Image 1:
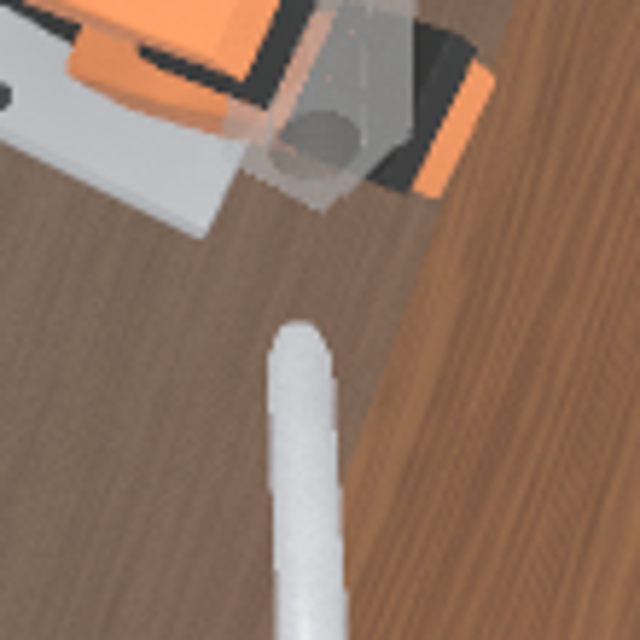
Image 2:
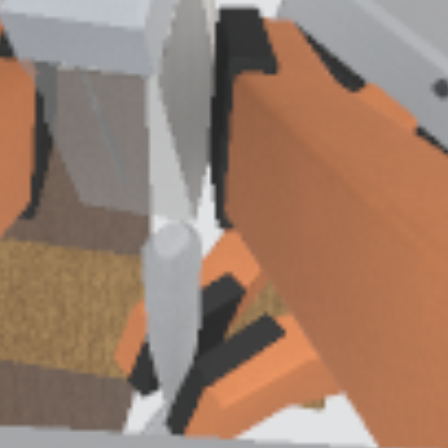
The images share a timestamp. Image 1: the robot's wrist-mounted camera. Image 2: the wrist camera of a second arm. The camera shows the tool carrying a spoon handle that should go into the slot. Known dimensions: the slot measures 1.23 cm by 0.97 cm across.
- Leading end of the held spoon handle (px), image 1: [298, 336]
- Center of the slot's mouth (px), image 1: [315, 146]
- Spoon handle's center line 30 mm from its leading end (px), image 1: [309, 581]
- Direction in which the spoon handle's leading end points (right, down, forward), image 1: [-0.05, -0.93, 0.35]
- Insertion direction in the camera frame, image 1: [0.04, -0.90, 0.43]
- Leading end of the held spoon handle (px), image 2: [171, 239]
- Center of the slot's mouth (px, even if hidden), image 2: [153, 150]
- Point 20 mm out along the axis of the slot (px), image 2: [172, 211]
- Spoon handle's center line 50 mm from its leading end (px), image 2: [173, 341]
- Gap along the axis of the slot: 26.5 mm
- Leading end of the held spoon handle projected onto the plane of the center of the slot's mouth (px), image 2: [147, 162]
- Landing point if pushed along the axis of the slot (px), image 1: [309, 156]

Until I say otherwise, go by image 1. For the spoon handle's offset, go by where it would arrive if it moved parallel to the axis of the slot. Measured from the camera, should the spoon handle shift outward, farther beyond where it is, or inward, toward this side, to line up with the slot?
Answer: Inward

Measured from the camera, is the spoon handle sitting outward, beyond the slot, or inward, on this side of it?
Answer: Outward

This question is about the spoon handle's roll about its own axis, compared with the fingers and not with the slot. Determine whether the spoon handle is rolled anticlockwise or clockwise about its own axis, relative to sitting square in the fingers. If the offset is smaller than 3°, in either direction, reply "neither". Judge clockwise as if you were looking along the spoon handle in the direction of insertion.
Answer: neither

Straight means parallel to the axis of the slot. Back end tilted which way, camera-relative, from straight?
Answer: Away from the camera.

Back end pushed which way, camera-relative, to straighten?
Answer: Toward the camera.

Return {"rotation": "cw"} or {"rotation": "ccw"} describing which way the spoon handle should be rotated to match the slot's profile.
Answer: {"rotation": "cw"}
